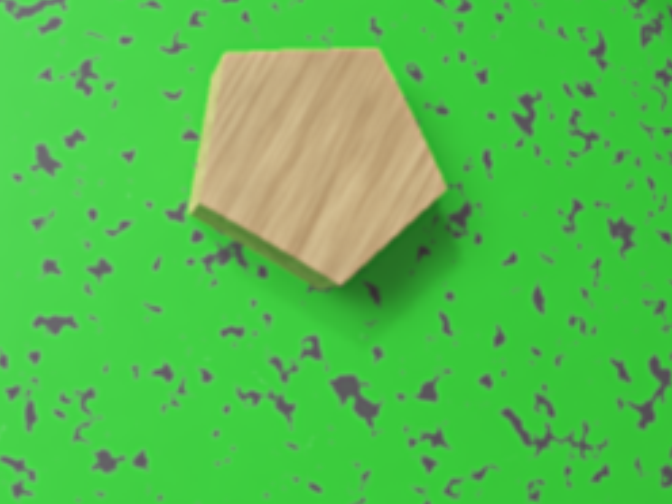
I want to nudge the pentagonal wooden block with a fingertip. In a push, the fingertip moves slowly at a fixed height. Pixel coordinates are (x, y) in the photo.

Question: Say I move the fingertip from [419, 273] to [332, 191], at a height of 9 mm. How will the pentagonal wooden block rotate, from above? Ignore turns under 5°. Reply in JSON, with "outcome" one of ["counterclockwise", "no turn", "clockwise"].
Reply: {"outcome": "no turn"}
